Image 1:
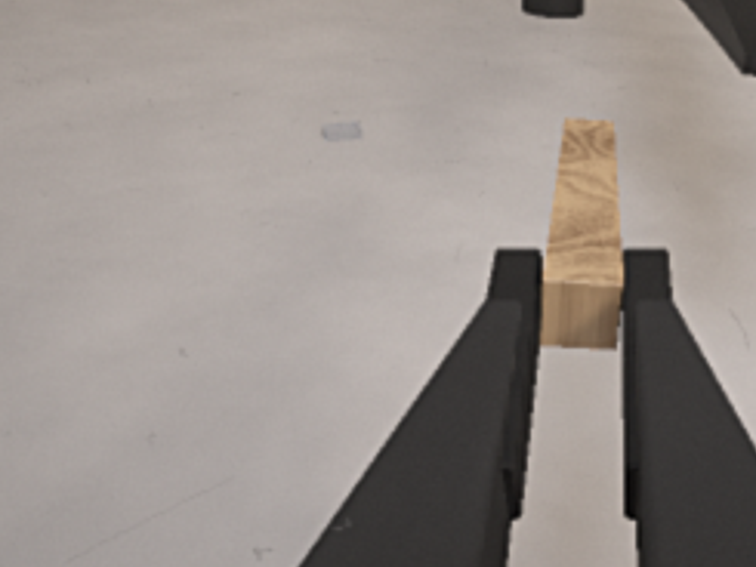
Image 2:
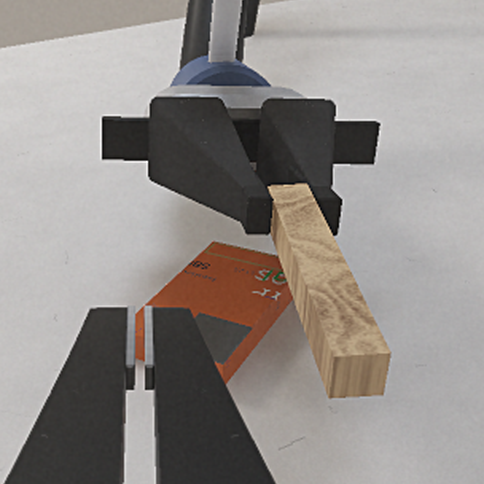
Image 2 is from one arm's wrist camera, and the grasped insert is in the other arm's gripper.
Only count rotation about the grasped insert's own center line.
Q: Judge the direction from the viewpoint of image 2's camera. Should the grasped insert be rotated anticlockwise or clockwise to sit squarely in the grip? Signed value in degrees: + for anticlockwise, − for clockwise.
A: -5

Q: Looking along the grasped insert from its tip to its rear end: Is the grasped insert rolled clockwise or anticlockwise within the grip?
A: anticlockwise

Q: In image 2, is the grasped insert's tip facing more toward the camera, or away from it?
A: toward
